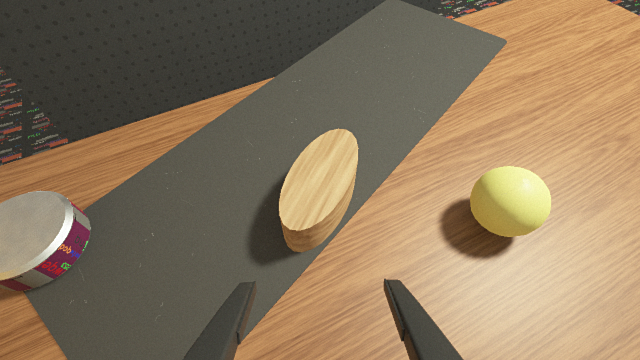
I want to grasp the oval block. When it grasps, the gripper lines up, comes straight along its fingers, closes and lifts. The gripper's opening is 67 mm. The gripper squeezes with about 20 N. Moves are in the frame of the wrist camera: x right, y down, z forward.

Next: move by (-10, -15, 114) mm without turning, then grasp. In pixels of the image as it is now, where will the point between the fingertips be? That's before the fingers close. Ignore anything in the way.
(308, 226)

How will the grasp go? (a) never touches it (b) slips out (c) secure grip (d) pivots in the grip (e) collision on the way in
b

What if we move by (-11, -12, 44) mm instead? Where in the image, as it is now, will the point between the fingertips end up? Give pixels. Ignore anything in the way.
(303, 246)

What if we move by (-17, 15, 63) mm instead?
(295, 278)

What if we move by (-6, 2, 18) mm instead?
(309, 278)
